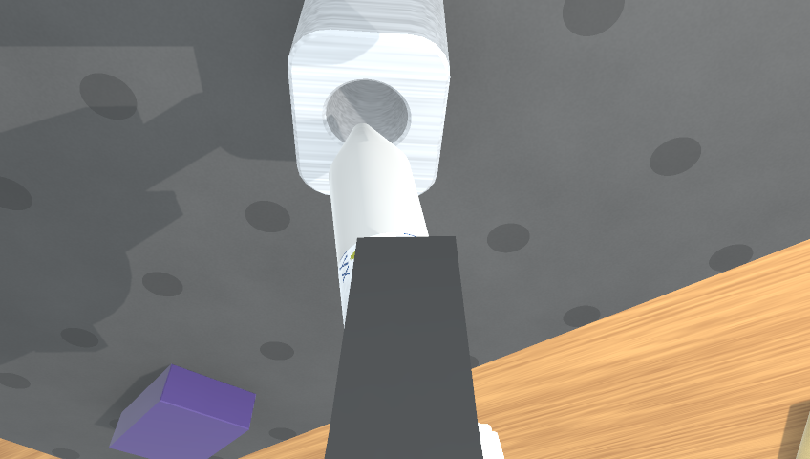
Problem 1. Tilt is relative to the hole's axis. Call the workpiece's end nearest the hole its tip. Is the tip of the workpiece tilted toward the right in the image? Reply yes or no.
no
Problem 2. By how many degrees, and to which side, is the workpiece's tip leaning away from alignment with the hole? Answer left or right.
9 degrees, left
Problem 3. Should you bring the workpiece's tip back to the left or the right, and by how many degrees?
The right, 9°
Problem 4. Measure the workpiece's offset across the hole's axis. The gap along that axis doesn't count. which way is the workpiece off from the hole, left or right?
left
